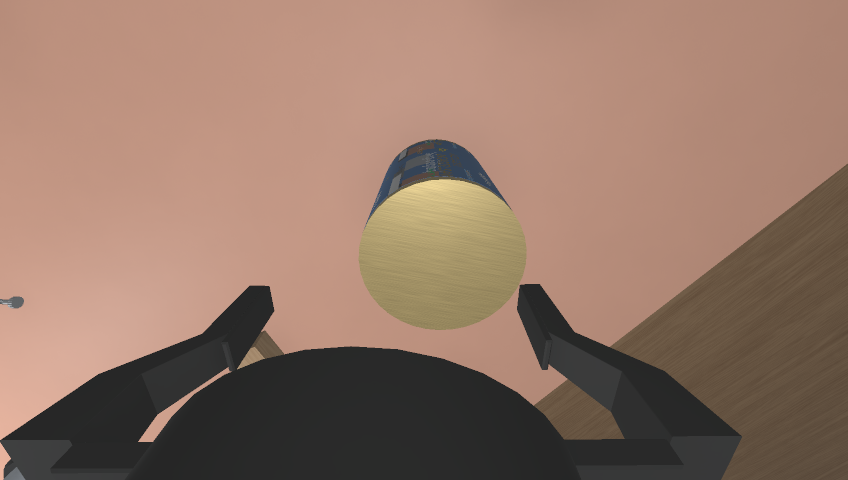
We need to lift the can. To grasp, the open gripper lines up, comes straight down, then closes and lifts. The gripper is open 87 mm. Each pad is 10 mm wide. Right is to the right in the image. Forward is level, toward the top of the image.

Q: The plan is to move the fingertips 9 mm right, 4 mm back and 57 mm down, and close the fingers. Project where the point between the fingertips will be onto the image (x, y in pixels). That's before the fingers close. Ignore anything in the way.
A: (421, 243)

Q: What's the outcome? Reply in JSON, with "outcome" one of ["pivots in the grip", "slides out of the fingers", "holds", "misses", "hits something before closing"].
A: {"outcome": "hits something before closing"}

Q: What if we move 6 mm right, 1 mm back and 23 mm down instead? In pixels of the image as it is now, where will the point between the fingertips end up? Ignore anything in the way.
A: (413, 268)

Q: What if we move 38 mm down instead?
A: (401, 251)

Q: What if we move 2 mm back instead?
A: (395, 301)

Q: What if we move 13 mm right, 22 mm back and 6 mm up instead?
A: (432, 357)

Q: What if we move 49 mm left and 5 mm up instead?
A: (250, 306)

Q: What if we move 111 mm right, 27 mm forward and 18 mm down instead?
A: (695, 207)

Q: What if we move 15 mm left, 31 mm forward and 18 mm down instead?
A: (355, 199)

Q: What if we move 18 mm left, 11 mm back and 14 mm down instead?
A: (353, 302)
